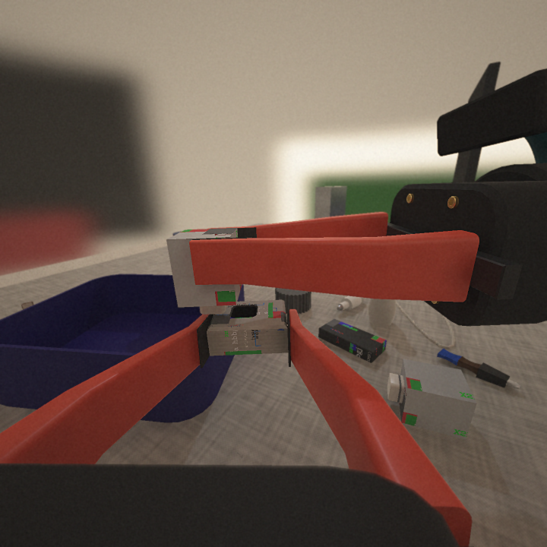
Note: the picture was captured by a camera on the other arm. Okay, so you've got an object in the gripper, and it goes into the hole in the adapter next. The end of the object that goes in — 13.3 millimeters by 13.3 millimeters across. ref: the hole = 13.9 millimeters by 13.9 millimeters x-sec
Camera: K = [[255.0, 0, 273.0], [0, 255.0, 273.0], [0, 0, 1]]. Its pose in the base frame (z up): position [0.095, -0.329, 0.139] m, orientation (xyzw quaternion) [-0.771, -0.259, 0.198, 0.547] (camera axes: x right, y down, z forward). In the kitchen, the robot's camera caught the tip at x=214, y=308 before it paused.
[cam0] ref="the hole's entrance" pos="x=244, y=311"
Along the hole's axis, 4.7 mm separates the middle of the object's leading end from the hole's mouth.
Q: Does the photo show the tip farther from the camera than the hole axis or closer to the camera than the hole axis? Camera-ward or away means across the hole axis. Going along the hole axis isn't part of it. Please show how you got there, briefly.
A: Tip at x=214, y=308, hole at x=244, y=311
Gap along the axis ≈ 4.7 mm
Pushed straight in, it lands at x=215, y=316
Its miss has a component of 1.5 px closer to the camera
Scale that way ≈ 0.82 px/mm
Offset = 1.5 / 0.82 = 1.8 mm
Answer: Closer
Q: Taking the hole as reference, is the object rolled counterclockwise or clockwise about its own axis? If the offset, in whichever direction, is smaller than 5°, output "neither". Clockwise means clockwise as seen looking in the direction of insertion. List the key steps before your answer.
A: Across its tip, its midline runs from x=203, y=309 to x=226, y=308
Matched to the hole, that would run from x=203, y=309 to x=226, y=308
So it's rolled about 0°
Answer: neither
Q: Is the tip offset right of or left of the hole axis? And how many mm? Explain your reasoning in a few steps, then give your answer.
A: Tip at x=214, y=308, hole at x=244, y=311
Gap along the axis ≈ 4.7 mm
Pushed straight in, it lands at x=215, y=316
Its miss has a component of 28.9 px left
Scale that way ≈ 1.82 px/mm
Offset = 28.9 / 1.82 = 15.9 mm
Answer: 15.9 mm left
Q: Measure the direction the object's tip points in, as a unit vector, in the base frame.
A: [0.01, 0.01, -1.00]
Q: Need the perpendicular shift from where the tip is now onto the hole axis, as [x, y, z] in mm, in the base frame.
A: [8.8, 13.3, 0.2]
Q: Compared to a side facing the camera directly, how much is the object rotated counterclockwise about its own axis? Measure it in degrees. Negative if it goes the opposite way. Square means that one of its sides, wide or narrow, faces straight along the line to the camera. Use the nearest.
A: -15
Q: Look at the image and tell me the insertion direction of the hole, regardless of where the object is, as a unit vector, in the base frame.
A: [0.01, 0.01, -1.00]
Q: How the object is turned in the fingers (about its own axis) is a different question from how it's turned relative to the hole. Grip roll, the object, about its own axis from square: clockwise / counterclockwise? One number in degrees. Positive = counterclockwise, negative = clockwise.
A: 0
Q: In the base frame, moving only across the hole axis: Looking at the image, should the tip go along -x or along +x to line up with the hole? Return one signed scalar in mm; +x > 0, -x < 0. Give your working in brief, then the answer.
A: Move right ≈ 15.8 mm, along [0.64, 0.76, 0.01]
Move farther from the camera ≈ 1.9 mm, along [-0.76, 0.64, 0.00]
x: 15.8 × 0.64 + 1.9 × -0.76 = 8.7 mm
Answer: 8.7
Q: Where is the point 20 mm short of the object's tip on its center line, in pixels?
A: x=210, y=273
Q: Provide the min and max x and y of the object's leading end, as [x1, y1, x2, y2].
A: [200, 303, 228, 314]
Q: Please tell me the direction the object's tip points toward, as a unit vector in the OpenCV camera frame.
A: [0.04, 0.94, 0.33]
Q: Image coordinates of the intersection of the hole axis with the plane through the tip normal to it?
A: x=243, y=303
